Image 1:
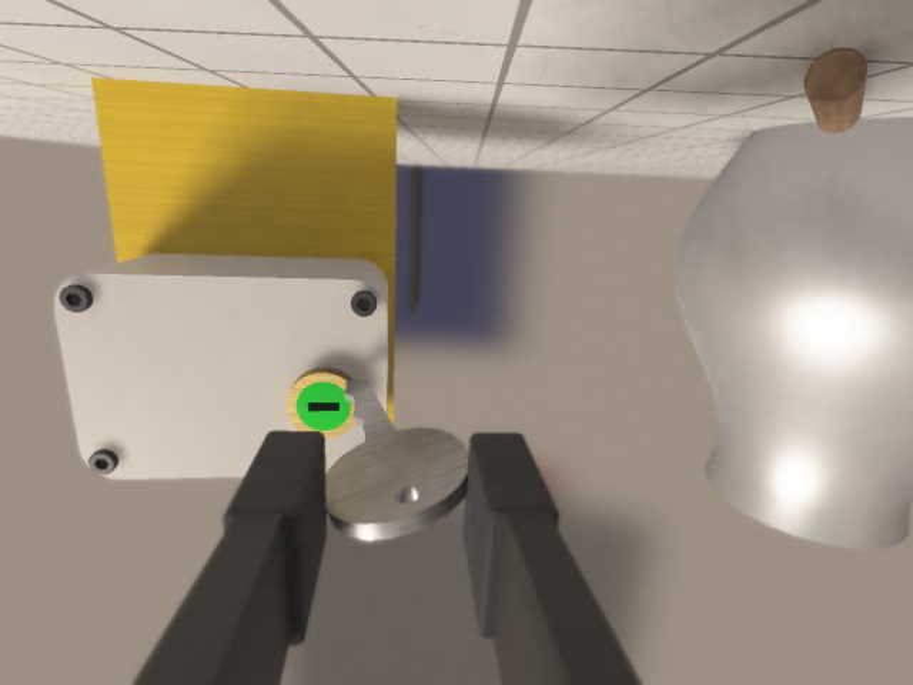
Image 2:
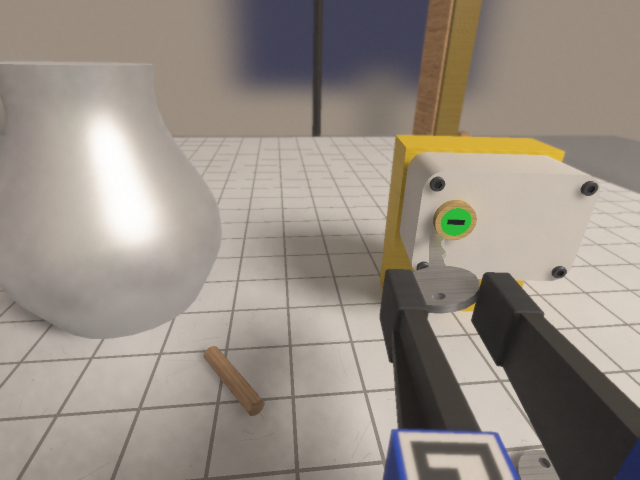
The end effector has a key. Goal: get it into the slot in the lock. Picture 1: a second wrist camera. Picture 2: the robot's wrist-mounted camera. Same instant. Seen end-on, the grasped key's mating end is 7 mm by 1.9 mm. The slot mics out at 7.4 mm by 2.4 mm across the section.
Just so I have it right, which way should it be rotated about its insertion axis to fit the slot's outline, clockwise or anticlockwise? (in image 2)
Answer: Clockwise
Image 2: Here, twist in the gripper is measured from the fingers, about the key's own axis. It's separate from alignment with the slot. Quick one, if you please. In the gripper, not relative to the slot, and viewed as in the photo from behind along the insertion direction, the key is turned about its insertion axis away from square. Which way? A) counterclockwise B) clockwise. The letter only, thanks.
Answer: A
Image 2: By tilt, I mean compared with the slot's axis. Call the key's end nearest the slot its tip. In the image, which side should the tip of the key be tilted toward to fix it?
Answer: Left
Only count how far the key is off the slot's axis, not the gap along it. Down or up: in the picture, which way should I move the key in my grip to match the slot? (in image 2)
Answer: up
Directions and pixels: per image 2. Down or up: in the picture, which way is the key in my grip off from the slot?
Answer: down
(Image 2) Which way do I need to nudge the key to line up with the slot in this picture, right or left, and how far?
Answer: Right, 6.9 mm
